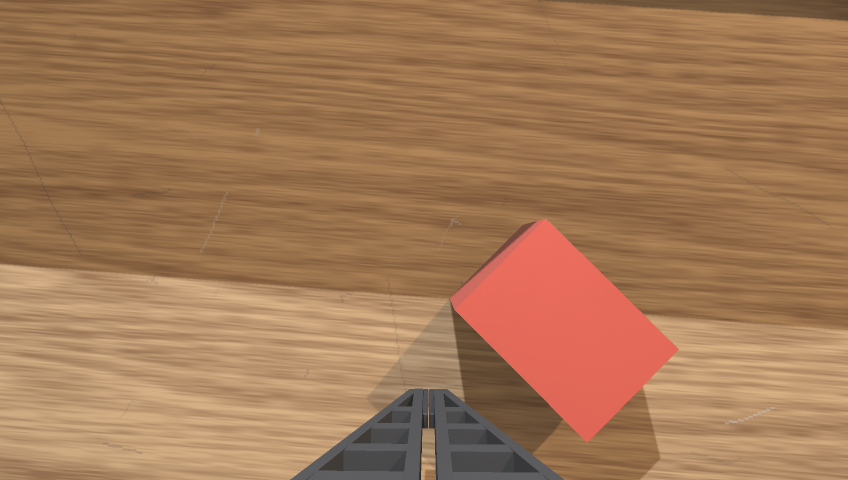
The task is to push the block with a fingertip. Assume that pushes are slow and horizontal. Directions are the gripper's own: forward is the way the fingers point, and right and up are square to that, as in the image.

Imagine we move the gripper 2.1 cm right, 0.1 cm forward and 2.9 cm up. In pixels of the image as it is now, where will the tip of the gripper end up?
(494, 304)

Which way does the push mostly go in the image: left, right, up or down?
up

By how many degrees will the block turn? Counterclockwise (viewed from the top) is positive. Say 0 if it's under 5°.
-24

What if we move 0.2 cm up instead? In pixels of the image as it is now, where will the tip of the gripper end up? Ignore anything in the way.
(428, 387)

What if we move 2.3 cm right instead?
(502, 396)

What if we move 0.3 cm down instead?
(427, 403)

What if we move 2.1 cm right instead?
(494, 396)
